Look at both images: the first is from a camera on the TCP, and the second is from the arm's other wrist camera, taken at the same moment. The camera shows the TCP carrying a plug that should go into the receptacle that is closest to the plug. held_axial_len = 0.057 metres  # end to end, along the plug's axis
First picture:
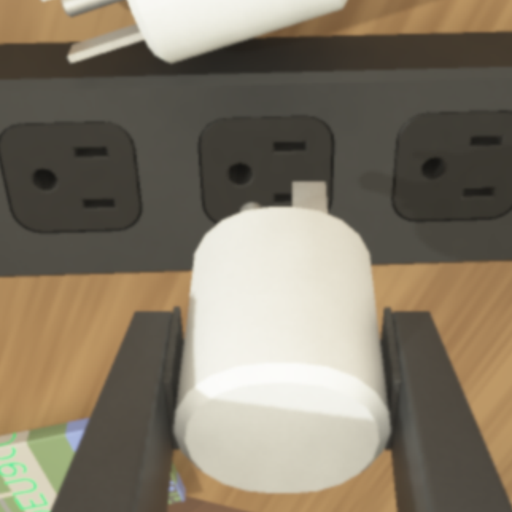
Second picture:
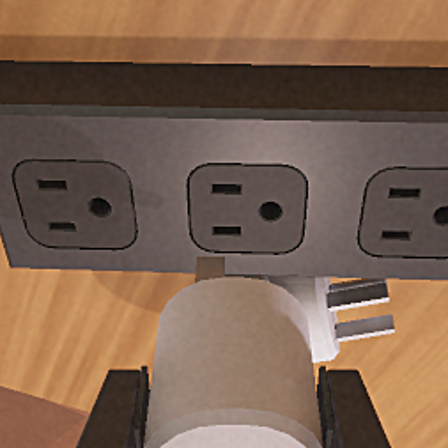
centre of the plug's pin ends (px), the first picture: [282, 211]
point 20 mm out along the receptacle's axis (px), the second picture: [243, 263]
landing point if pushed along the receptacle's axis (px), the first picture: [277, 159]
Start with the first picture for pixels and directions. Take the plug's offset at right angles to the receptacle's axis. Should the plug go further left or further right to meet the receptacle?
left
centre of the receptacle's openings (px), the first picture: [266, 174]
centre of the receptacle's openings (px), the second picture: [246, 211]
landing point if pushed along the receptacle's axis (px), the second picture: [237, 222]
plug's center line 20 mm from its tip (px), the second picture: [233, 336]
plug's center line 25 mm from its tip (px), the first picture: [282, 296]
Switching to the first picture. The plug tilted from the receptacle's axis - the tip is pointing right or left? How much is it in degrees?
3° right
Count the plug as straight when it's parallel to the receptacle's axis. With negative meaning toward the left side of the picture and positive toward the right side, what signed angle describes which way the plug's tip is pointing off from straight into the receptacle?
+3°
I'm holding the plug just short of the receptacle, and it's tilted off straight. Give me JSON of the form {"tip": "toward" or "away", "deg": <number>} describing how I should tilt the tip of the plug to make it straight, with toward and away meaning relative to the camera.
{"tip": "away", "deg": 5}
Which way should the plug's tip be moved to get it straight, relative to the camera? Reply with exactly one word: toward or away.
away
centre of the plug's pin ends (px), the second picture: [233, 281]
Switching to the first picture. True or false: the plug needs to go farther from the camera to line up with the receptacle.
True
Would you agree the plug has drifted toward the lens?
Yes
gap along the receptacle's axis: 22.2 mm
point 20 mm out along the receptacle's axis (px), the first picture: [270, 221]
